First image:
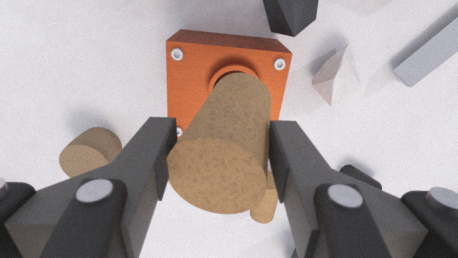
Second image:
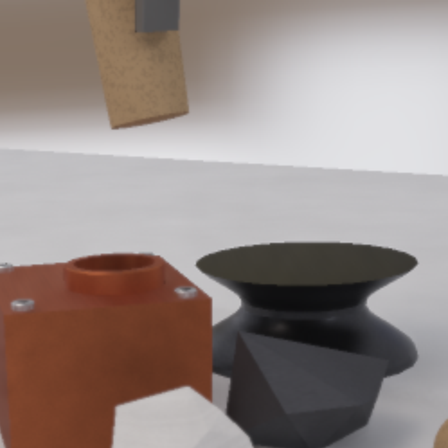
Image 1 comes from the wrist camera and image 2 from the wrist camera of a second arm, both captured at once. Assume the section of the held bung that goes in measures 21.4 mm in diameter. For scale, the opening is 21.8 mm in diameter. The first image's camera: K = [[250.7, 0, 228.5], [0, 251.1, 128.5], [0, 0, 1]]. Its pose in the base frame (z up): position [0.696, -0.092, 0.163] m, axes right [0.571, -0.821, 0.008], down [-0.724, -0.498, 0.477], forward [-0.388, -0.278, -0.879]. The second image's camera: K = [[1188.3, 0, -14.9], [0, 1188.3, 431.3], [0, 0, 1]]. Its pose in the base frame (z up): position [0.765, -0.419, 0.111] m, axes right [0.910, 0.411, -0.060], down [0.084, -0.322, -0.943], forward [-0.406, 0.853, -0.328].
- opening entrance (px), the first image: (235, 92)
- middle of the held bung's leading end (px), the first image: (241, 101)
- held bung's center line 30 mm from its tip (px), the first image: (221, 158)
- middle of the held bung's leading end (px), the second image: (150, 120)
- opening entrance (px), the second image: (114, 262)
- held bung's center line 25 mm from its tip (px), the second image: (133, 21)
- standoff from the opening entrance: 36.1 mm
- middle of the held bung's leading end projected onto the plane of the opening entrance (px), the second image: (152, 259)
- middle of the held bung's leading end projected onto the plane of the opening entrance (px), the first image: (237, 71)
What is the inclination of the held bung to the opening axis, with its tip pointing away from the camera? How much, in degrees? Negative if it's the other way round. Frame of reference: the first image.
-4
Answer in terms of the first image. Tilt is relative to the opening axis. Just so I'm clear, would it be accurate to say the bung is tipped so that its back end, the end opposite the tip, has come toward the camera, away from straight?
No
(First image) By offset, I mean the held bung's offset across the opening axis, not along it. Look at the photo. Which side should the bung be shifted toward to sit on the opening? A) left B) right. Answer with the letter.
A
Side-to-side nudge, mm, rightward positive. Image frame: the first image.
-2.1 mm
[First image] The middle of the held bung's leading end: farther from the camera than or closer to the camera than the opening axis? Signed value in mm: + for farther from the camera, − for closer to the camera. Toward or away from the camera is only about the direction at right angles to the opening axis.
-10.1
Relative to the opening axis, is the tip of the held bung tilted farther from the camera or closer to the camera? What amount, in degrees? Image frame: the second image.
closer, 10°
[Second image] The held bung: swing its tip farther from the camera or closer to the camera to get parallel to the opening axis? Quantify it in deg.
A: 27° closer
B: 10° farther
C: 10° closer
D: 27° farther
B
